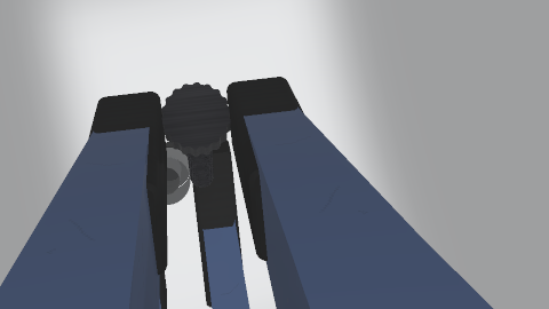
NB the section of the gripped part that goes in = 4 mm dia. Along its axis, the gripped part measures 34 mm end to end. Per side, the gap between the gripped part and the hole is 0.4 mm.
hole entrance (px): (166, 181)
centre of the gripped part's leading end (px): (201, 176)
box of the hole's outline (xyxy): [153, 167, 179, 194]
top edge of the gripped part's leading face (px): (202, 165)
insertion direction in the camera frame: [-0.06, 0.04, 1.00]
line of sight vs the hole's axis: 6.8°
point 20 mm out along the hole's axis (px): (162, 195)
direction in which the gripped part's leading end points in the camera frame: [-0.02, 0.39, 0.92]
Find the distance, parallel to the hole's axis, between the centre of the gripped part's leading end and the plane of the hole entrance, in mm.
Unclear from nearly end-on: roughly 0 to 18 mm. A side view would help.
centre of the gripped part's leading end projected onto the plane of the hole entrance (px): (201, 171)
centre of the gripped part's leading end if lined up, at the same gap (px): (165, 186)
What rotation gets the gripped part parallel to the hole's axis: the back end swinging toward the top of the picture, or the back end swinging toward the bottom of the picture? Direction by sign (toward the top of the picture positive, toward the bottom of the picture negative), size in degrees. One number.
-20.6
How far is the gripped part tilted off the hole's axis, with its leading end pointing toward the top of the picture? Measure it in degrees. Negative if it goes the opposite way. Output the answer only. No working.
-20.6
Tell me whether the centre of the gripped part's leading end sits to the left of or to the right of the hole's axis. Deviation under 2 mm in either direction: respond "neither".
right
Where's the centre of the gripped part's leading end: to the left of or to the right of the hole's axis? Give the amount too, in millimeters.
right, 6.3 mm
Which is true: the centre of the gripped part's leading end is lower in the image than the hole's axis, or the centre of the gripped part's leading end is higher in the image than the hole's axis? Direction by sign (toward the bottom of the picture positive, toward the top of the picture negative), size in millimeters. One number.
-1.6
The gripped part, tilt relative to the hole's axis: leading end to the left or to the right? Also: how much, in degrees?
right, 2.0°
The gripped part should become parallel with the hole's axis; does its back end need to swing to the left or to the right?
right
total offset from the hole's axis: 6.5 mm
